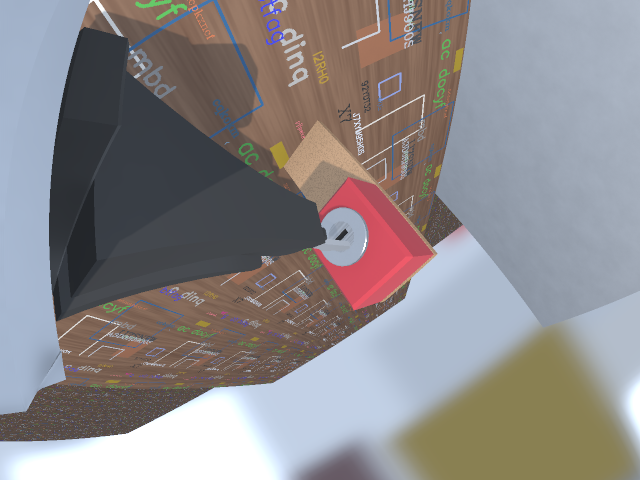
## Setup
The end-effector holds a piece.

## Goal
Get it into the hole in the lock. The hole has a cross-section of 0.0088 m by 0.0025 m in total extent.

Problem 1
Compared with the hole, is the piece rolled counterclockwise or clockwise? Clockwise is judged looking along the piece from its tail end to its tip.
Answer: Clockwise
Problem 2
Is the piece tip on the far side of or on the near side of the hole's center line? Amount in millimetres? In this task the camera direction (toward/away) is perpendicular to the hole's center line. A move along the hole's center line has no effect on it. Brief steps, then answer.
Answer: Tip at [345, 247], hole at [340, 236]
Gap along the axis ≈ 8.6 mm
Pushed straight in, it lands at [356, 246]
Its miss has a component of 15.8 px to the near side
Scale that way ≈ 1.82 px/mm
Offset = 15.8 / 1.82 = 8.7 mm
Answer: 8.7 mm to the near side
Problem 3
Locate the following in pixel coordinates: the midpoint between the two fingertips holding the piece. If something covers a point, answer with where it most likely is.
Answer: [283, 240]
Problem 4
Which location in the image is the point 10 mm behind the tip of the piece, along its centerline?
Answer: [331, 245]
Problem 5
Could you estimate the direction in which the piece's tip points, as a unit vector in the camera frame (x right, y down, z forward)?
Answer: [0.63, 0.07, 0.77]
